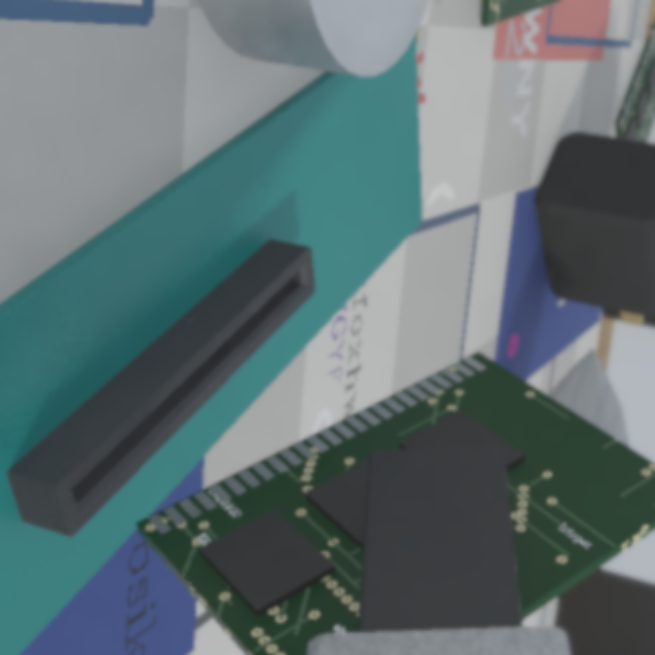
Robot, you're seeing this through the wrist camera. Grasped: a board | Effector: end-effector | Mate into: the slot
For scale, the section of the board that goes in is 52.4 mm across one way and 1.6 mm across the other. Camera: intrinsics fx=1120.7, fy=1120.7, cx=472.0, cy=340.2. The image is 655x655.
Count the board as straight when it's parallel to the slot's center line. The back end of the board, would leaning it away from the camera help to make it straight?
Yes
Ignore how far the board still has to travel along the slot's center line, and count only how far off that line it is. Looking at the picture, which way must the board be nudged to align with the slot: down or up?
Up
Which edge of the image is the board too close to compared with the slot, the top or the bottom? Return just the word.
bottom
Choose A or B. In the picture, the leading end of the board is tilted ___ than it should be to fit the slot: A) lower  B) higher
B
